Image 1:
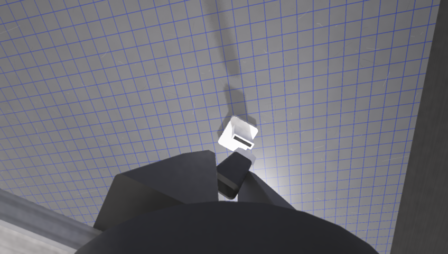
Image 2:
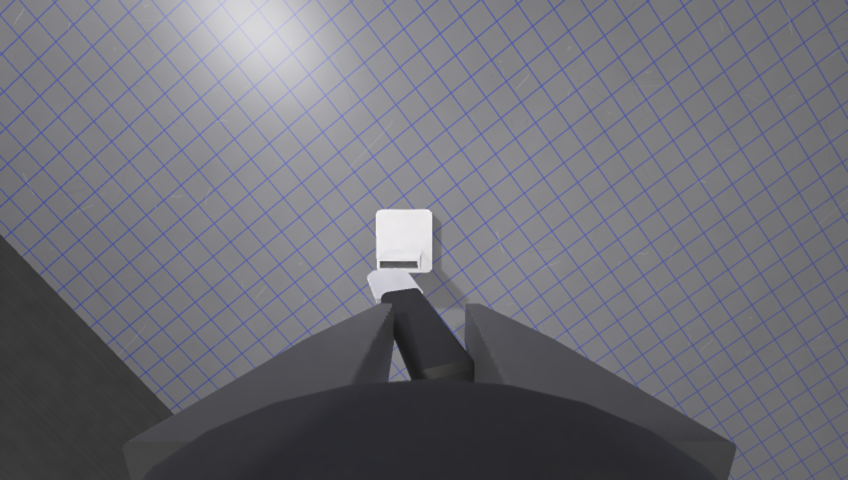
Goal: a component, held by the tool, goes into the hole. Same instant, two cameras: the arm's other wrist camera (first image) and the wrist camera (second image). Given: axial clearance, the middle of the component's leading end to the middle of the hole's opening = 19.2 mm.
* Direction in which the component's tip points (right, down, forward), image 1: [0.26, -0.05, 0.96]
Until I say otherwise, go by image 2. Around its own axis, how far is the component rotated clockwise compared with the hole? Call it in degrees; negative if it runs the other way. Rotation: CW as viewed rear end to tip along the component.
-2.2
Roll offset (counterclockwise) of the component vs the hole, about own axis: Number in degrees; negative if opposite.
2.2
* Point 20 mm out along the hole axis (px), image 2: (395, 271)
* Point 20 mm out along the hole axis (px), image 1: (243, 149)
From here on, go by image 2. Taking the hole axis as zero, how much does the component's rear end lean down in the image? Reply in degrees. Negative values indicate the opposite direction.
7.0
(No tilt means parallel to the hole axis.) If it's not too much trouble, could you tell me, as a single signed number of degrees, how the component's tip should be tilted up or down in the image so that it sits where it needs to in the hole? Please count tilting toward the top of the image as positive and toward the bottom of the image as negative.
-7.0°
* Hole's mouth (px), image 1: (242, 141)
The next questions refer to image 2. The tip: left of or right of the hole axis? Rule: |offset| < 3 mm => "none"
Left
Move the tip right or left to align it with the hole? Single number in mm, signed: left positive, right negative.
-5.9
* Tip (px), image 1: (247, 151)
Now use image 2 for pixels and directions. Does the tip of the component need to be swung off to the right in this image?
Yes.
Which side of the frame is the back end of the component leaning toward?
Right
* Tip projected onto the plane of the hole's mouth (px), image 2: (389, 263)
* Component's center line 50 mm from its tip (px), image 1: (238, 163)
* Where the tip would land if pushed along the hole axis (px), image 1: (246, 144)
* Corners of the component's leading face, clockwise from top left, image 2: (373, 270), (395, 267), (396, 269), (373, 272)
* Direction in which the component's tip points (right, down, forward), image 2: [-0.32, -0.25, 0.92]
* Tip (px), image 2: (384, 270)
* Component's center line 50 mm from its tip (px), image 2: (407, 309)
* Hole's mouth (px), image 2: (398, 264)
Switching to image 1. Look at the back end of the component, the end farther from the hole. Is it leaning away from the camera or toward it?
Toward it
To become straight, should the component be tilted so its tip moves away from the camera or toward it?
It should be tilted so its tip moves toward the camera.
